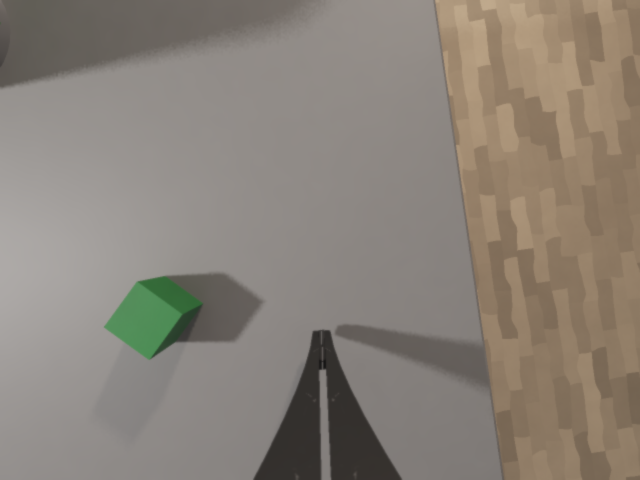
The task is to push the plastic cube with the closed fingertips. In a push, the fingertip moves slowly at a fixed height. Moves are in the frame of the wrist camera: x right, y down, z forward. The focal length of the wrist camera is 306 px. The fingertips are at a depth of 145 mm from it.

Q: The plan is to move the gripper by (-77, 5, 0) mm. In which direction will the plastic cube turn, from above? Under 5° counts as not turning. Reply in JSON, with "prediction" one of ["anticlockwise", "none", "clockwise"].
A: {"prediction": "clockwise"}

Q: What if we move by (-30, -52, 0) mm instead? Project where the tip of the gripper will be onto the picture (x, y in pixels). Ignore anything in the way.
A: (257, 224)
